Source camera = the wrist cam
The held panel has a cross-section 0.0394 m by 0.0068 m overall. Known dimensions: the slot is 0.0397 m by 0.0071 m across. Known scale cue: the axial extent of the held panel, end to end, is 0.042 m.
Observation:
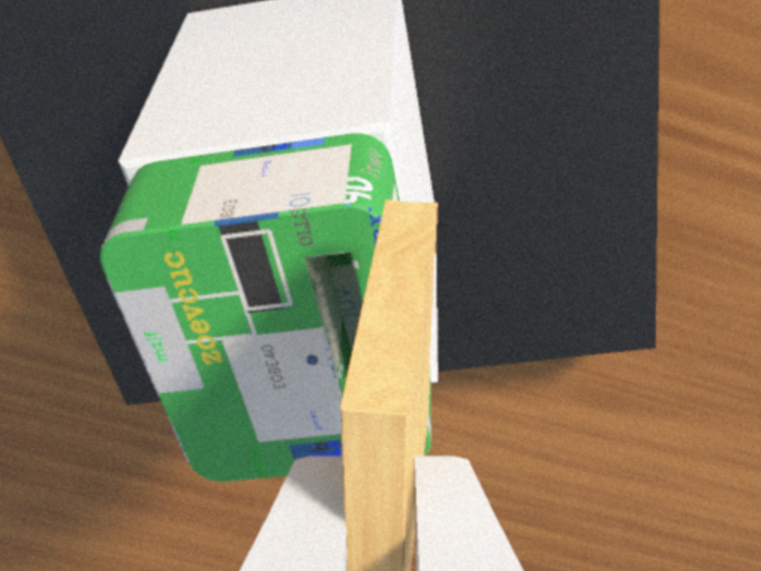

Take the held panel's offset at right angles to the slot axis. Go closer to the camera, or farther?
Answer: Farther.
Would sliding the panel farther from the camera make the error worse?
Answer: No
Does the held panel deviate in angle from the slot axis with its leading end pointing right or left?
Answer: right
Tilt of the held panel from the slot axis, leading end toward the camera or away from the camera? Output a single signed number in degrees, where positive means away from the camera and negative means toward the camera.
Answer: 1.2
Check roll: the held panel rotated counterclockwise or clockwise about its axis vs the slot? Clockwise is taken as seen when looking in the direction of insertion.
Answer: clockwise
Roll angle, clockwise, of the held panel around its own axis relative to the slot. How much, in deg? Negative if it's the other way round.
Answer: 9.9
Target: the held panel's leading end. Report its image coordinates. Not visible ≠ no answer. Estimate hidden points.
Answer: (408, 318)
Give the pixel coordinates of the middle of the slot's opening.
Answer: (352, 354)
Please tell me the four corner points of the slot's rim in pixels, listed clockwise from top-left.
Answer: (304, 259), (350, 253), (393, 436), (353, 440)
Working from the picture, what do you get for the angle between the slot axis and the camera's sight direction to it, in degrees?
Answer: 40.7°
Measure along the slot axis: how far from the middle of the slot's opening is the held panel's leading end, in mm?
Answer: 10.6 mm
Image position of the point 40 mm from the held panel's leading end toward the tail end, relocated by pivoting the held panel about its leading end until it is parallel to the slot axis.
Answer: (404, 535)
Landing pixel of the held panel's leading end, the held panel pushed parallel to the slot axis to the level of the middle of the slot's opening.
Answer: (409, 275)
